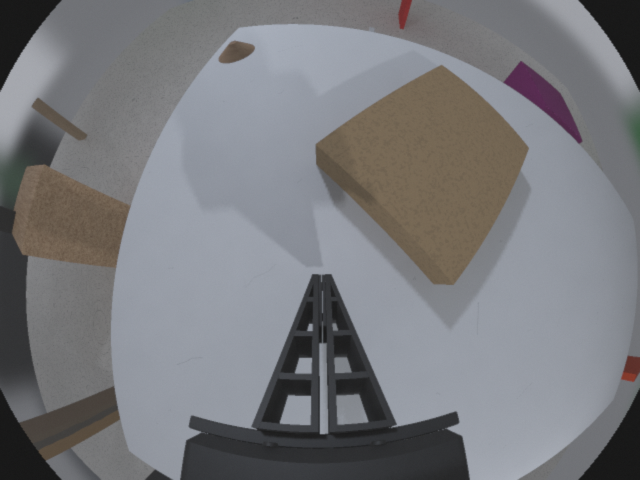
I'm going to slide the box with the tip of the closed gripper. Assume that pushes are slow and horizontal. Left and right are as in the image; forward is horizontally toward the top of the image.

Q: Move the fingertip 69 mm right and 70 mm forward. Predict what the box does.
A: It slides along with almost no turn.

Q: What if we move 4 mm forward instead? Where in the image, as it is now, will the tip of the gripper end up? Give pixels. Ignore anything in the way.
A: (321, 277)

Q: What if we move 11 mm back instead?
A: (321, 303)

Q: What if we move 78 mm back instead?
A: (321, 404)

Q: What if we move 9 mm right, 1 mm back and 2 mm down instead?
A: (336, 285)
